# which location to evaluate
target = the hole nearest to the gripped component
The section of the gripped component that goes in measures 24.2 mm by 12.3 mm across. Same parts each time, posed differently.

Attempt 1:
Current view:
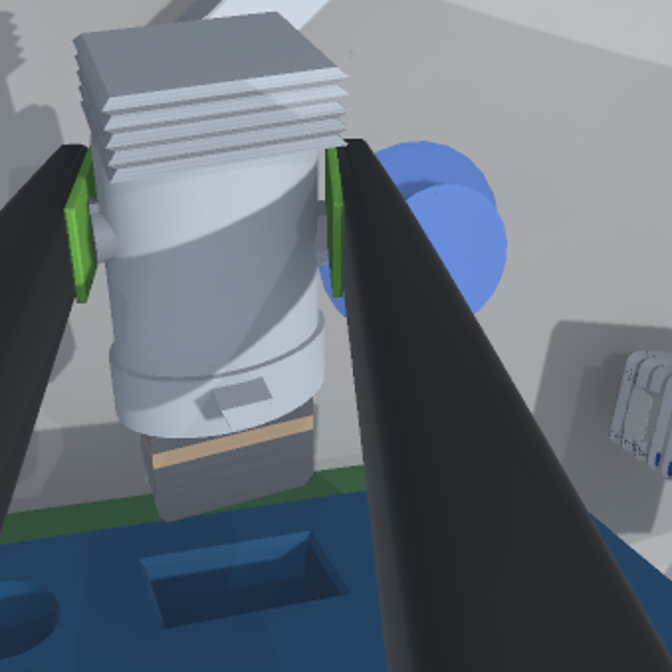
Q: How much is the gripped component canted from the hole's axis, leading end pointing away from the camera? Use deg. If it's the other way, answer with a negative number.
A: 16
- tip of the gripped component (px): (227, 478)
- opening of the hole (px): (243, 575)
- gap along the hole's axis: 13.1 mm

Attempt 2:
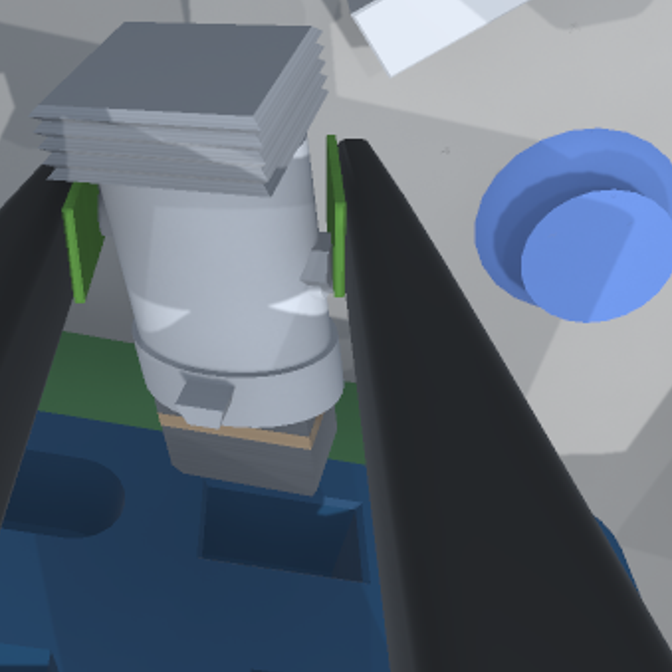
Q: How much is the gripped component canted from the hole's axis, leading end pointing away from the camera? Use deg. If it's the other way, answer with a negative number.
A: 10
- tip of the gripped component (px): (257, 457)
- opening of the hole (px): (284, 528)
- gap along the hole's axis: 15.8 mm

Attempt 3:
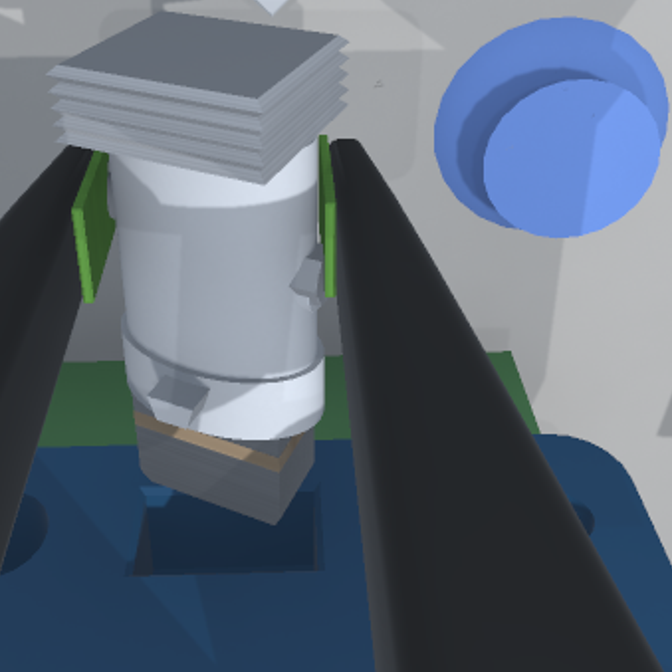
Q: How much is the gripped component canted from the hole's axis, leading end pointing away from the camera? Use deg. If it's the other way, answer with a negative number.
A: 0
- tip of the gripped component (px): (228, 478)
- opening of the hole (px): (227, 526)
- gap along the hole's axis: 4.0 mm

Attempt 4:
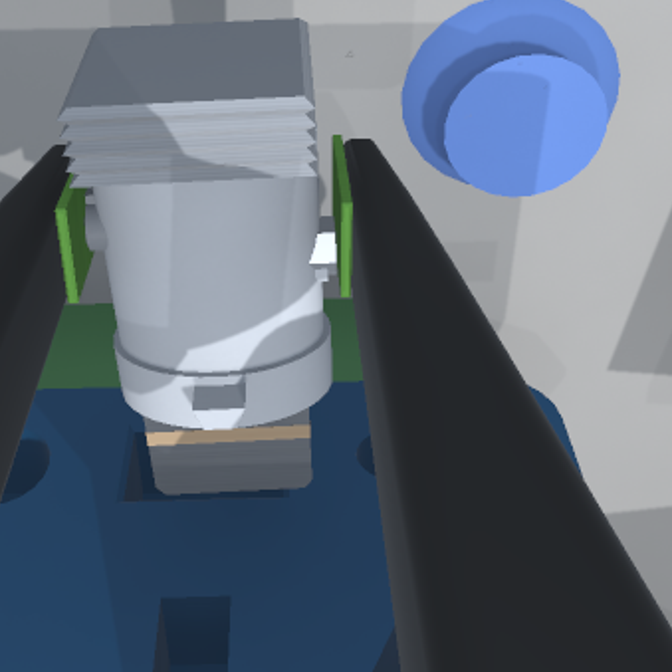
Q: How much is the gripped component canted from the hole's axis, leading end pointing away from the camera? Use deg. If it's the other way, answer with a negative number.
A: -1
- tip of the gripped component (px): (236, 463)
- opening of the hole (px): (205, 459)
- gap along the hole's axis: 10.8 mm

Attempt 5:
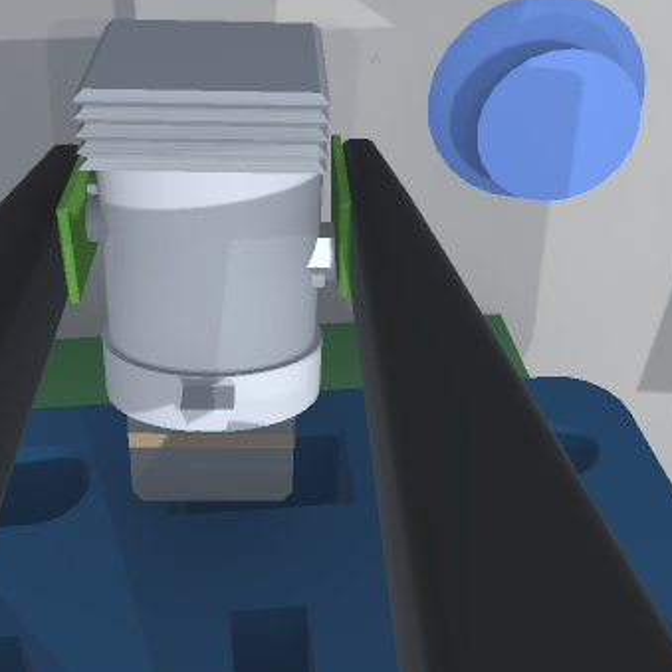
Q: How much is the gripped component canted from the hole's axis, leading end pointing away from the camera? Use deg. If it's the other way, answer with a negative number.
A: 2
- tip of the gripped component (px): (215, 473)
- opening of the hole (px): (260, 468)
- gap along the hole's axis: 2.8 mm

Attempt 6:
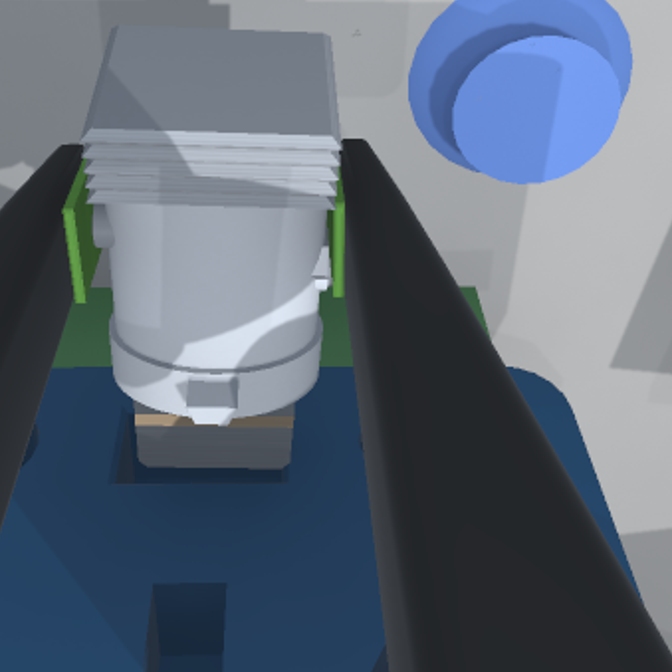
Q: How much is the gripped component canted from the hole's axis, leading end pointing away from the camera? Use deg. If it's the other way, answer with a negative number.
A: 6
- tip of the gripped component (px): (216, 439)
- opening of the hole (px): (201, 442)
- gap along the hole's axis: 2.4 mm

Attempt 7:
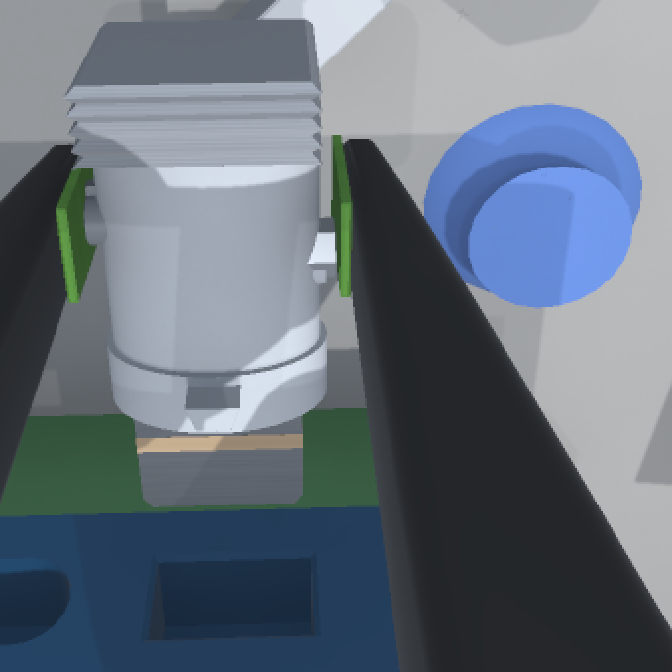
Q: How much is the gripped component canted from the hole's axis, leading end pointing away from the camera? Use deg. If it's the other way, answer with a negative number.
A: 0
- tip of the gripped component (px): (225, 478)
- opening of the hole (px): (232, 593)
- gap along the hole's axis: 26.4 mm

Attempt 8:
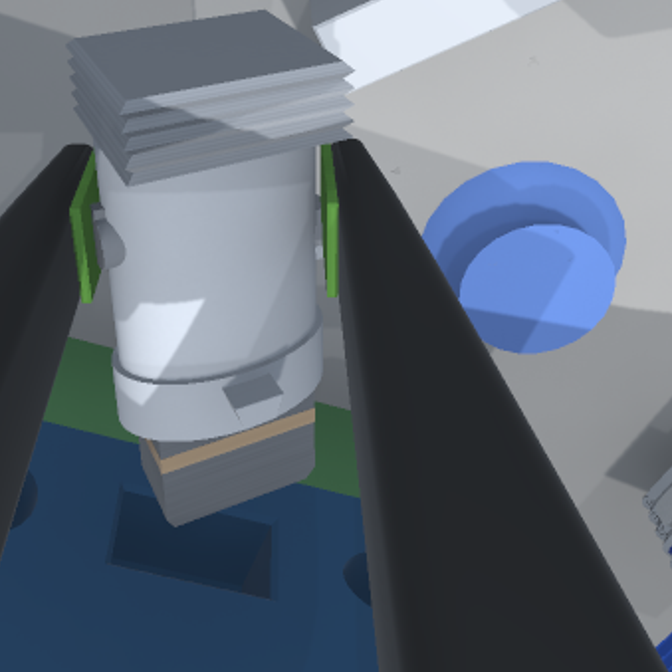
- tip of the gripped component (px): (228, 478)
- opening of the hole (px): (197, 539)
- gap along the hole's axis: 19.0 mm
